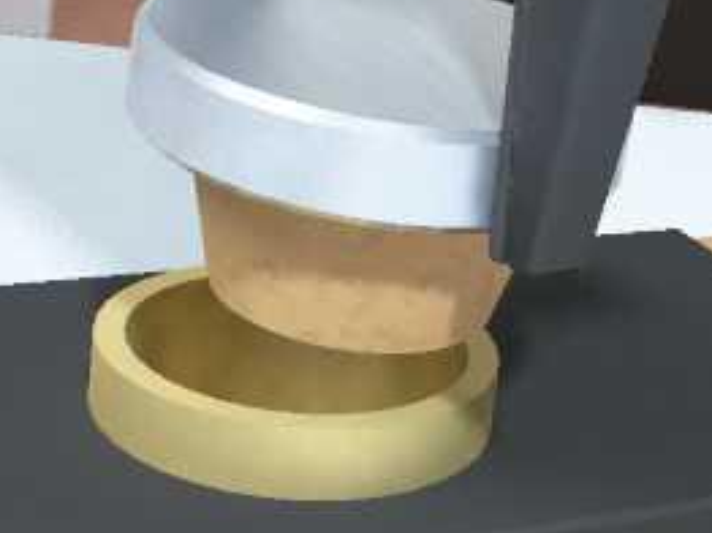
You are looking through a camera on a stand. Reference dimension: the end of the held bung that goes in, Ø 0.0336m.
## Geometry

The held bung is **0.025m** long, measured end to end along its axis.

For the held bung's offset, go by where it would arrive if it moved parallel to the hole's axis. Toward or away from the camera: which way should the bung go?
Away from the camera

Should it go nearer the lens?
No

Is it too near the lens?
Yes

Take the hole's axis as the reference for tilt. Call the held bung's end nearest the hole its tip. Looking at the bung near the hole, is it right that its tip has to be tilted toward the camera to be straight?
Yes

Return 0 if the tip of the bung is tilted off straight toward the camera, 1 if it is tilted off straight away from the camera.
1

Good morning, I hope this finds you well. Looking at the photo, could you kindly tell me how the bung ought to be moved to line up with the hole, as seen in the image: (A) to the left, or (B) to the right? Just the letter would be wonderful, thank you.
A

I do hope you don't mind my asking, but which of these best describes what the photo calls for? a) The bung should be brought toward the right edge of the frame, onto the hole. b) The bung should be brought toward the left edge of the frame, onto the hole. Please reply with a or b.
b

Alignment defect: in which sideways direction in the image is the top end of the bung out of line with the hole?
Right

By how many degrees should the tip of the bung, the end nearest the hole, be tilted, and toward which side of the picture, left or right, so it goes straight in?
3° to the right
